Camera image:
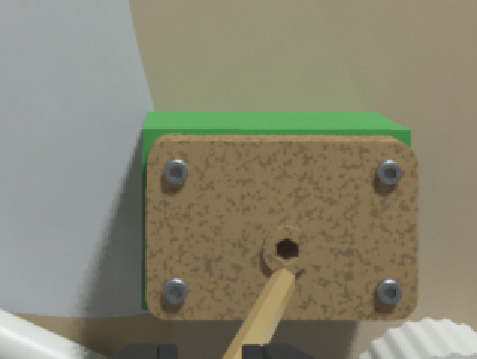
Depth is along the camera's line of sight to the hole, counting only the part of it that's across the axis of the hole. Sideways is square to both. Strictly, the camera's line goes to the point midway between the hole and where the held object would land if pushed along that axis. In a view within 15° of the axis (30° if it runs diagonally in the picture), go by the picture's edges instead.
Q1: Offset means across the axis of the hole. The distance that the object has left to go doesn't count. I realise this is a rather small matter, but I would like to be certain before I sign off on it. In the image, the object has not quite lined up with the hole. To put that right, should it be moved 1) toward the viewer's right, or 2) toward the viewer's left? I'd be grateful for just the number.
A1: 1

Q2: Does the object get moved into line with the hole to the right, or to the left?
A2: right

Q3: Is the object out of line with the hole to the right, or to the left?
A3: left

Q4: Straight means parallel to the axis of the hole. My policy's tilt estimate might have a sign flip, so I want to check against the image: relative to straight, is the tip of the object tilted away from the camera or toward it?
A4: The tip is tilted away from the camera.

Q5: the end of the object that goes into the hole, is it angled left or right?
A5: right

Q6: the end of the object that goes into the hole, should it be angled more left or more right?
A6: left
